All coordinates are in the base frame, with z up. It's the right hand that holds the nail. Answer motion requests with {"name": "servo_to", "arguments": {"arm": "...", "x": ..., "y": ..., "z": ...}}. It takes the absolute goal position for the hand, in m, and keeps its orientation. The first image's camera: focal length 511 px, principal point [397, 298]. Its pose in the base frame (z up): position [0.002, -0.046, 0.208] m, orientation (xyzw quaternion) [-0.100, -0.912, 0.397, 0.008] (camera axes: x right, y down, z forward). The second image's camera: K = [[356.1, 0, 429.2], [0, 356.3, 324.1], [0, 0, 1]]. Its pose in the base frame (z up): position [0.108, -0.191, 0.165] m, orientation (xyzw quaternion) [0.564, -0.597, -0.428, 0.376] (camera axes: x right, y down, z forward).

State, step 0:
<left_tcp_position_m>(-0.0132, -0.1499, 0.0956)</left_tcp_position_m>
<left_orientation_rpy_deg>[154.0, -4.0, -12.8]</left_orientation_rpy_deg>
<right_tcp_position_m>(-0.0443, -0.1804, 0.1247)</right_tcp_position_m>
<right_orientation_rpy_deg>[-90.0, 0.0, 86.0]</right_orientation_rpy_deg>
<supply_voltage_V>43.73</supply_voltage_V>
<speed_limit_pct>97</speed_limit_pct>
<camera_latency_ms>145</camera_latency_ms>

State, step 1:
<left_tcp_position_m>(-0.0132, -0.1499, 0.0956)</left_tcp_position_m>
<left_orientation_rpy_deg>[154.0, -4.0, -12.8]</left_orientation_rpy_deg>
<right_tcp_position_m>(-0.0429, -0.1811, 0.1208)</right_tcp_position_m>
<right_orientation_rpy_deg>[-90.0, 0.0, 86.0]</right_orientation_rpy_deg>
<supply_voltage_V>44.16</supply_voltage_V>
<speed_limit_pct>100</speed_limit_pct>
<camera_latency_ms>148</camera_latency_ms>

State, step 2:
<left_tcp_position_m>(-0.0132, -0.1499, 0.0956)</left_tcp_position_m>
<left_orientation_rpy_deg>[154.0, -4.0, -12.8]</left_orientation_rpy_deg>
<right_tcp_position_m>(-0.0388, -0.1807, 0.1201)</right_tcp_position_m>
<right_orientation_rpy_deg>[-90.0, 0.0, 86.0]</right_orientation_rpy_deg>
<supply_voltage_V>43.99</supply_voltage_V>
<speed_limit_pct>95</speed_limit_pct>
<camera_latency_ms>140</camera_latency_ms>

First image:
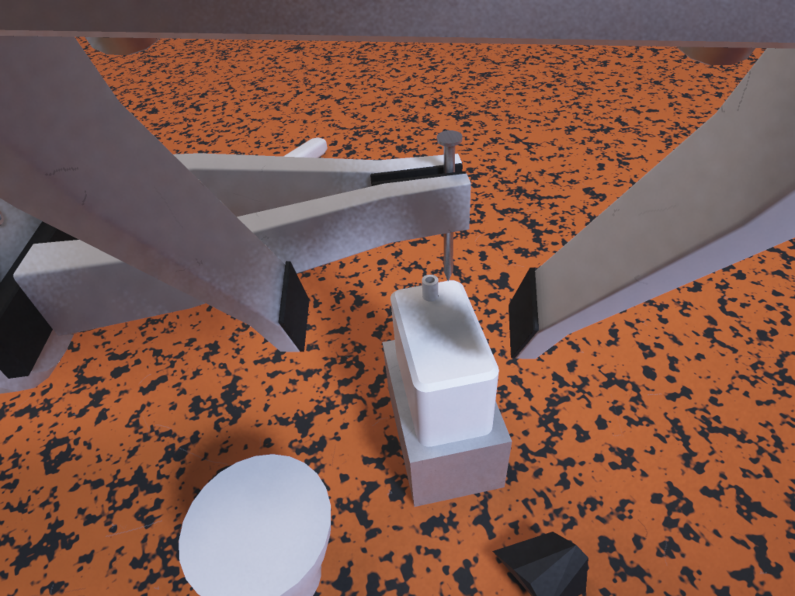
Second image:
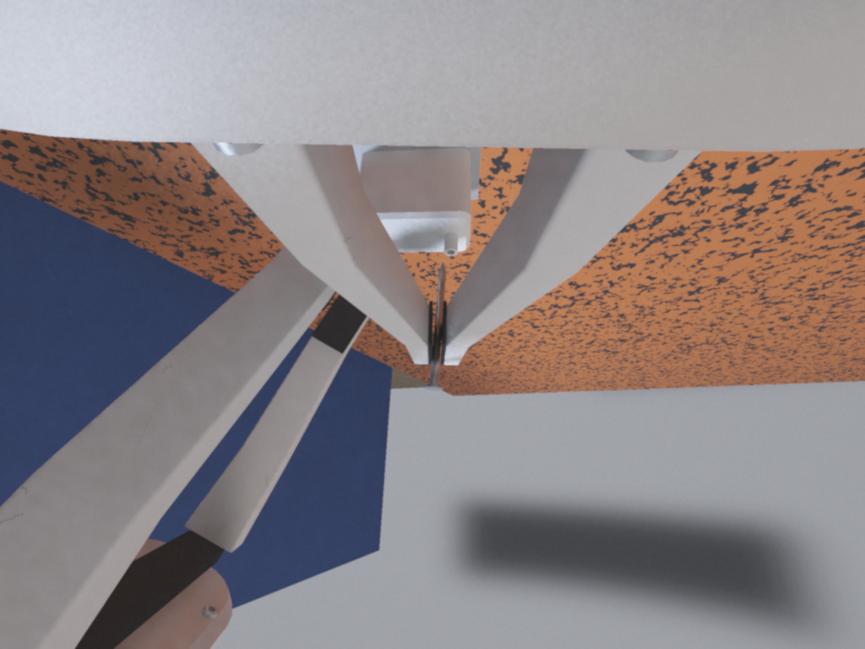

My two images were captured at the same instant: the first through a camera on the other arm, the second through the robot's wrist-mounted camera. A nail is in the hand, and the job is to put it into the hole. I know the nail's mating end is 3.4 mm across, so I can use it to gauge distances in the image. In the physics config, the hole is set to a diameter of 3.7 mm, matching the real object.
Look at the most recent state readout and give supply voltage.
43.99 V

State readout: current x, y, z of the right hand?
(-0.0388, -0.1807, 0.1201)

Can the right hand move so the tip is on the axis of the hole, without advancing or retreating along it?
{"name": "servo_to", "arguments": {"arm": "right", "x": -0.0328, "y": -0.1843, "z": 0.1201}}
